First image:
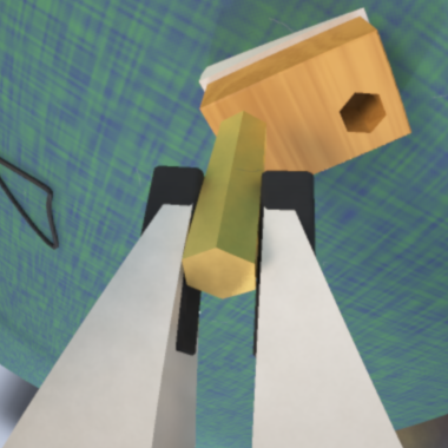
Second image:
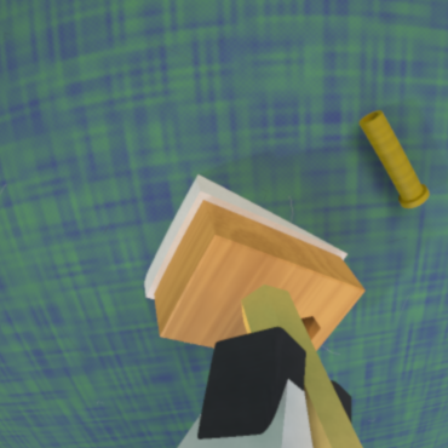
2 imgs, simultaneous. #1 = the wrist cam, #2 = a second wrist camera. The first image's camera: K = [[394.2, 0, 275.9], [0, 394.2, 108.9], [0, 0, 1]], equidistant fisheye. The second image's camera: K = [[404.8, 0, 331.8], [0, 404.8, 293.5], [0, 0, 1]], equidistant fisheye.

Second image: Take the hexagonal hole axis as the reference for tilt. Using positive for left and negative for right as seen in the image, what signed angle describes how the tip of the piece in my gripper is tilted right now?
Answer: -2°
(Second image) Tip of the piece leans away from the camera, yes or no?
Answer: Yes
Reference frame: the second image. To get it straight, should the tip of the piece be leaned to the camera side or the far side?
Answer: Lean it 3° to the camera side.
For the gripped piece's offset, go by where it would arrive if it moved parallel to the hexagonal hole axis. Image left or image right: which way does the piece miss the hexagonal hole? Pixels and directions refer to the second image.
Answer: Image left
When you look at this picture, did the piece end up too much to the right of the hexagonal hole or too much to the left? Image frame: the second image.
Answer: left
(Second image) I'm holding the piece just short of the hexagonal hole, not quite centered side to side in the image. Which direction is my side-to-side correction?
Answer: Rightward.
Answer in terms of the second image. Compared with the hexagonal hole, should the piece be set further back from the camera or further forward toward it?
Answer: Further back
